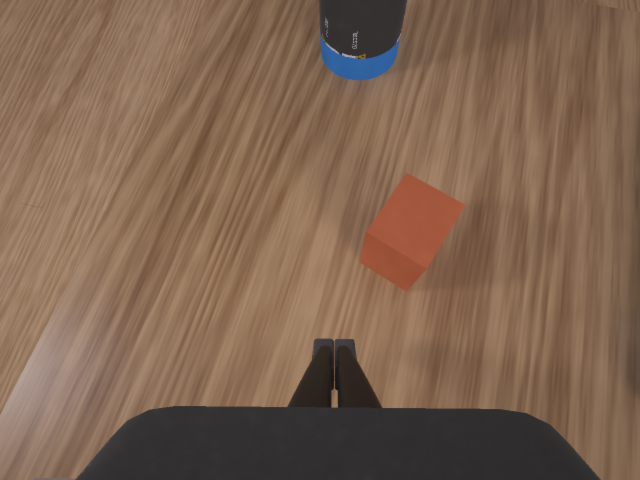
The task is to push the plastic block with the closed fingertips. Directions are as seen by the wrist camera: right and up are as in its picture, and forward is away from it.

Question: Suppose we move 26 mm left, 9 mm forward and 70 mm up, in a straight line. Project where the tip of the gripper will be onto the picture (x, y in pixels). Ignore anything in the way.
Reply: (265, 156)

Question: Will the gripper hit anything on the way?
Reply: No.
